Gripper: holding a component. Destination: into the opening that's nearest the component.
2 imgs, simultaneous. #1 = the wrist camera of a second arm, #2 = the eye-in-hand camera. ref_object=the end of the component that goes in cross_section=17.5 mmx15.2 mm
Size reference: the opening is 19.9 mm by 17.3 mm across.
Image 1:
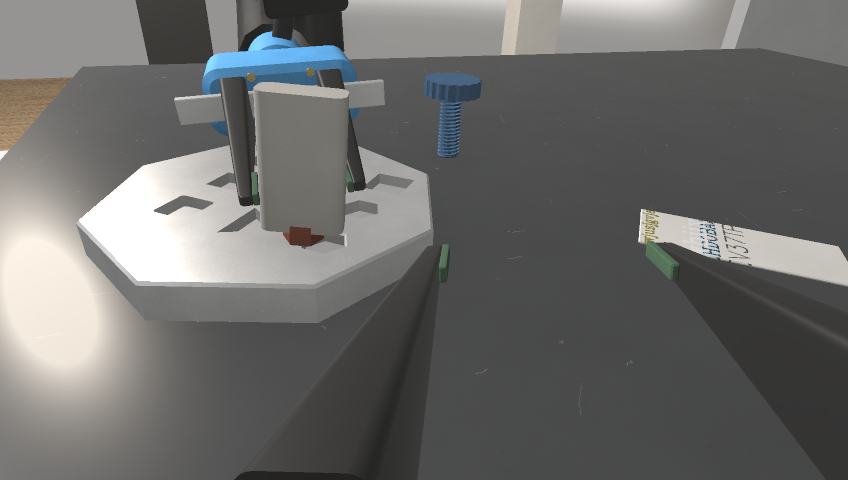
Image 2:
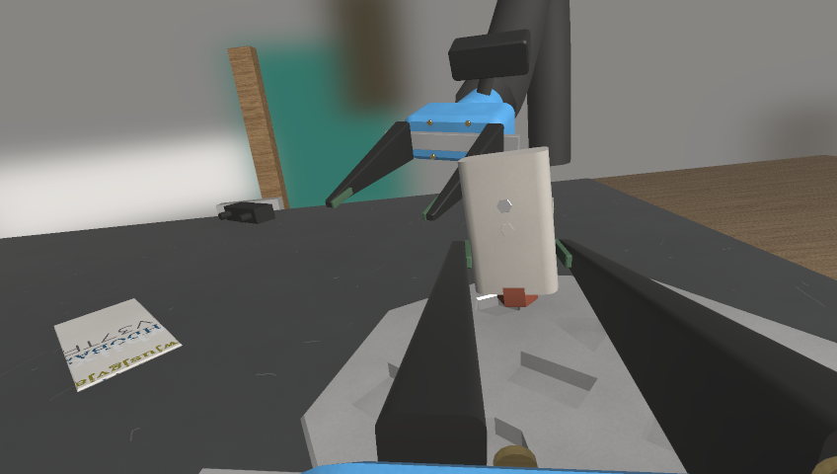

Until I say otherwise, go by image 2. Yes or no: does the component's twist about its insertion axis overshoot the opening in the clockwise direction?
No
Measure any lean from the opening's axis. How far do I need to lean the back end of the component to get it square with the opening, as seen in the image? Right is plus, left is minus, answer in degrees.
3.7°
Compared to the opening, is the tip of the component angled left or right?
Right.
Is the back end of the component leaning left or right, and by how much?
Left, 3.7°
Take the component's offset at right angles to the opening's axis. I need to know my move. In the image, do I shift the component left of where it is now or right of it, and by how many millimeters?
Left of it, 8.7 mm
